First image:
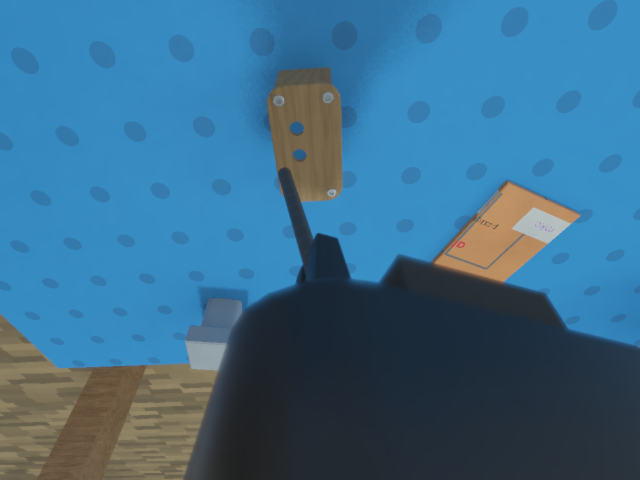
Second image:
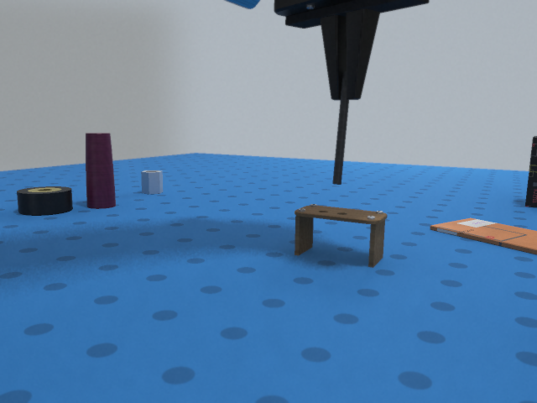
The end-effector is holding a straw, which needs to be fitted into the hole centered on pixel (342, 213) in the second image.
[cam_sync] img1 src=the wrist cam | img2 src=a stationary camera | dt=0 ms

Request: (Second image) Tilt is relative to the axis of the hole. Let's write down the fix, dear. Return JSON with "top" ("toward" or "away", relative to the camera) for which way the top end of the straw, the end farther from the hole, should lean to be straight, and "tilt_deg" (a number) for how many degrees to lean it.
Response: {"top": "toward", "tilt_deg": 12.2}
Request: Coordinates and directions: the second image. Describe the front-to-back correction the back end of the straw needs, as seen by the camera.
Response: Leaning toward the camera
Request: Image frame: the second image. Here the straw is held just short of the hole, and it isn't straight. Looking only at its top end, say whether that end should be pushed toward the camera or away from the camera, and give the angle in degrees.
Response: Toward the camera, 12.2°
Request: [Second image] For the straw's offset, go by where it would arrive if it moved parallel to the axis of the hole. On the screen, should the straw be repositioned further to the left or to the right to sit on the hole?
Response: It should be repositioned further to the right.
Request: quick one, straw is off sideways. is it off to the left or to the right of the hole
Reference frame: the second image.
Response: to the left
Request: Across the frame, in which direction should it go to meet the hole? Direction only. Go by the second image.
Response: right
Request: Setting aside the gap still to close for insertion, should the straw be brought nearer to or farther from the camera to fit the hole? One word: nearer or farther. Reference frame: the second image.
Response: farther
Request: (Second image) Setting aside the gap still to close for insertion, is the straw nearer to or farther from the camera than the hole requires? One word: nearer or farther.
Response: nearer
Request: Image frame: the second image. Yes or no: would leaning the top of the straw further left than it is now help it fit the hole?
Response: yes
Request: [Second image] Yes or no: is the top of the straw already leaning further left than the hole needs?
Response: no
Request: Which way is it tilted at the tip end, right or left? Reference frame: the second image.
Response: left
